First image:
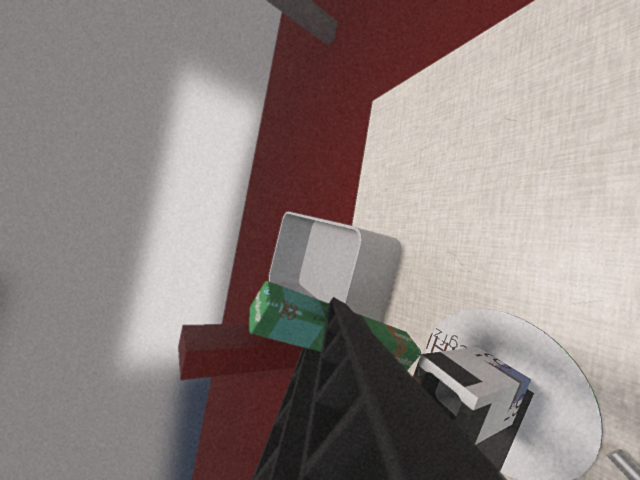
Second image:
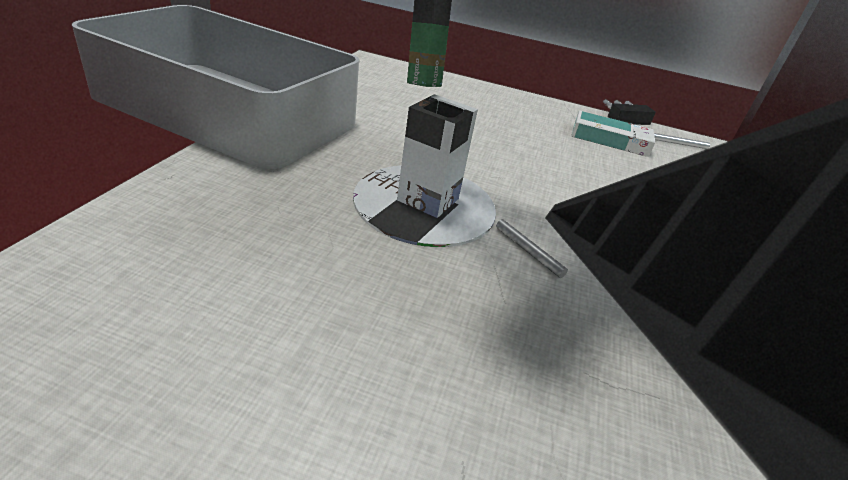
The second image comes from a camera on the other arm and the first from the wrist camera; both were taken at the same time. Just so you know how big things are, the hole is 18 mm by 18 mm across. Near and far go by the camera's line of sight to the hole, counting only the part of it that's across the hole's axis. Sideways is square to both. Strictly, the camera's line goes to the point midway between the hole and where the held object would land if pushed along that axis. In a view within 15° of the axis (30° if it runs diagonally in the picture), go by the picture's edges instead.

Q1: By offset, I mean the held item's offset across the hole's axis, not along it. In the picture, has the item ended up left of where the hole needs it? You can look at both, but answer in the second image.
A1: Yes
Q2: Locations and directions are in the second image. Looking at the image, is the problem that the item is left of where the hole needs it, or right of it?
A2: It's left of it.
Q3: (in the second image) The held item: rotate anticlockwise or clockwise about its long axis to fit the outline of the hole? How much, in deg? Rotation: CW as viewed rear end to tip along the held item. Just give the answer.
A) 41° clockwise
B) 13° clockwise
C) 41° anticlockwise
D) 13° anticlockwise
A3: D
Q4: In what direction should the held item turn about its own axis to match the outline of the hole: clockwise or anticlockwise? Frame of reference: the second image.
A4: anticlockwise
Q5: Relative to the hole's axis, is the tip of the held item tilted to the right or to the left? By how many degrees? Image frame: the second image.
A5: right, 3°
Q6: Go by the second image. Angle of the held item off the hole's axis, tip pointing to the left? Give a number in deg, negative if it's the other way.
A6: -3
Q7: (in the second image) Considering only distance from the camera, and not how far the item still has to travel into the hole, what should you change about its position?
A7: Move it closer to the camera
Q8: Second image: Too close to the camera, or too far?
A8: Too far.
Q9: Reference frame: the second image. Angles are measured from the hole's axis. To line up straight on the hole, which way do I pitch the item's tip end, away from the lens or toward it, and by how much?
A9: Away from the lens, 15°
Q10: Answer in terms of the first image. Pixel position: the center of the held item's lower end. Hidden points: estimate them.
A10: [405, 351]
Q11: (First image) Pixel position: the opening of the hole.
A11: [436, 400]
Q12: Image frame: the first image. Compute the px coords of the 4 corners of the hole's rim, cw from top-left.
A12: [425, 369], [462, 399], [447, 435], [413, 401]
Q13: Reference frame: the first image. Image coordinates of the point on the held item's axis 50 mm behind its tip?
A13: [325, 326]
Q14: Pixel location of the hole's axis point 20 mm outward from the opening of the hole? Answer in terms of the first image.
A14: [408, 409]
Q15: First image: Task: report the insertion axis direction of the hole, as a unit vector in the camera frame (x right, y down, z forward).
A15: [0.83, 0.17, 0.53]
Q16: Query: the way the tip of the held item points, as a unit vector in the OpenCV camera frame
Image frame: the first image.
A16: [0.82, 0.40, 0.41]
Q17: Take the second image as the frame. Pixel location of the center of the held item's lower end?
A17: [424, 85]
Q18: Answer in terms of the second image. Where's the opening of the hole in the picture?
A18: [444, 108]
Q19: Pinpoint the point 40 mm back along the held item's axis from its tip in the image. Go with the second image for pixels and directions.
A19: [432, 6]
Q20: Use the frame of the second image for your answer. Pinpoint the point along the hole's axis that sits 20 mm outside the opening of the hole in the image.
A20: [450, 70]
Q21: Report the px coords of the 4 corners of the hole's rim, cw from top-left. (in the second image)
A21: [421, 107], [437, 98], [466, 108], [451, 118]
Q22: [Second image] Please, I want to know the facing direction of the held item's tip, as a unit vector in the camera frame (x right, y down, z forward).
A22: [-0.11, 0.92, 0.37]
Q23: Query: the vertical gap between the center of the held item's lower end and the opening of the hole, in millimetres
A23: 3.9 mm
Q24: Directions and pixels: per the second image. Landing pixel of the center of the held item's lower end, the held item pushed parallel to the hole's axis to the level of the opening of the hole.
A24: [423, 92]
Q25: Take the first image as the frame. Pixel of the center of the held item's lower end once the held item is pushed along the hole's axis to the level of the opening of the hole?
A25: [410, 351]
